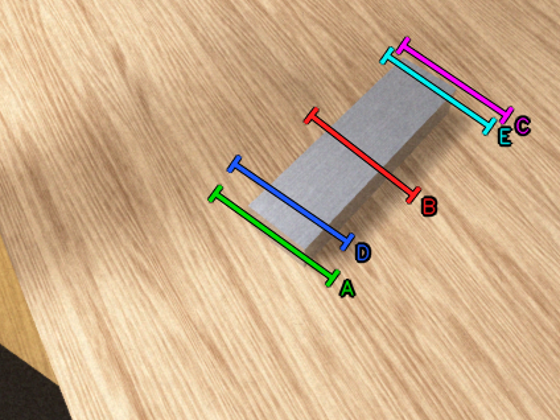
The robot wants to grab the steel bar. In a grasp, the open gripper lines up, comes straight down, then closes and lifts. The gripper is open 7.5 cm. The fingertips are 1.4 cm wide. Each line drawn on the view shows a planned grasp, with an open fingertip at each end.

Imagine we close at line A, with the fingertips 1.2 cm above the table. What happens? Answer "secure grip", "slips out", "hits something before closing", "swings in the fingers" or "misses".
swings in the fingers
